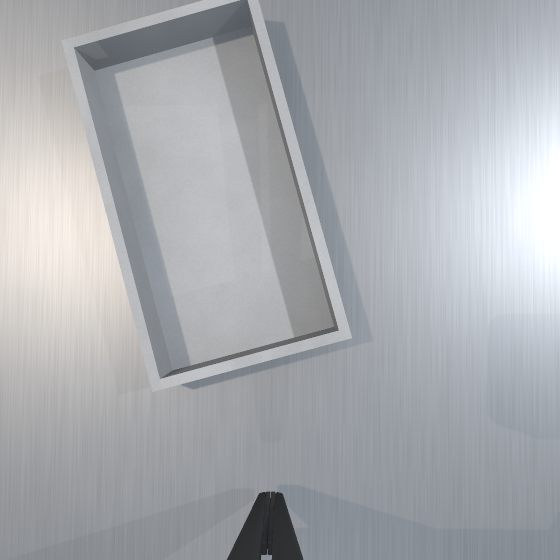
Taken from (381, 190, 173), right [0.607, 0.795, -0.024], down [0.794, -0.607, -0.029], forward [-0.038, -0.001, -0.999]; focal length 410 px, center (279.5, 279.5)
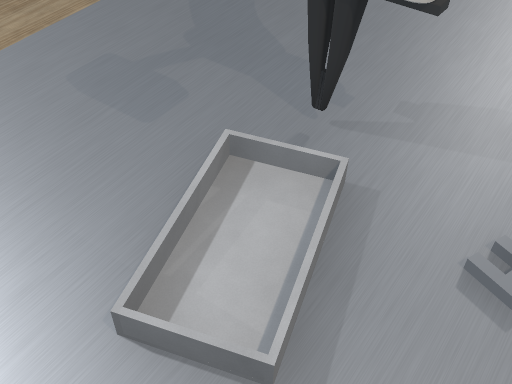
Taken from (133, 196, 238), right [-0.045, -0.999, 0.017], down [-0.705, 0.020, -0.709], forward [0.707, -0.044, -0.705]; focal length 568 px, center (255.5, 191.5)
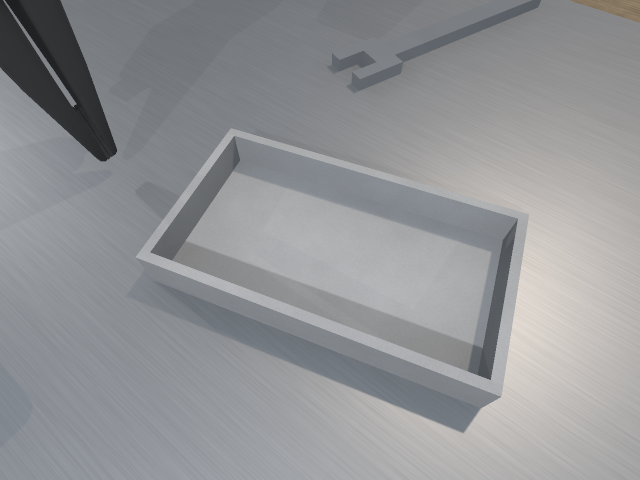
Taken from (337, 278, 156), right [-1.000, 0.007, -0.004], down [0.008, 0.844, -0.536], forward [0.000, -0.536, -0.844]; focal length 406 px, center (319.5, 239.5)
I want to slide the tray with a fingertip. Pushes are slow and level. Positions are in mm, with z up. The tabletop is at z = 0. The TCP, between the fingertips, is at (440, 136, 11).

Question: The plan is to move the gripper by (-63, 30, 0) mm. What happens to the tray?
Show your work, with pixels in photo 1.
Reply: The push goes from (271, 496) to (234, 321).
In photo 1, it goes mostly up.
The center of mass is at (210, 194).
The push's line passes through the center of mass.
Pushing up, through the center of mass, slides it with almost no turn.
Answer: It slides along with almost no turn.

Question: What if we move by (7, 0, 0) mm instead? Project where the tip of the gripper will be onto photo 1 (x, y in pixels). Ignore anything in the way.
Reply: (281, 511)

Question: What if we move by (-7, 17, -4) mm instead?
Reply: (294, 450)
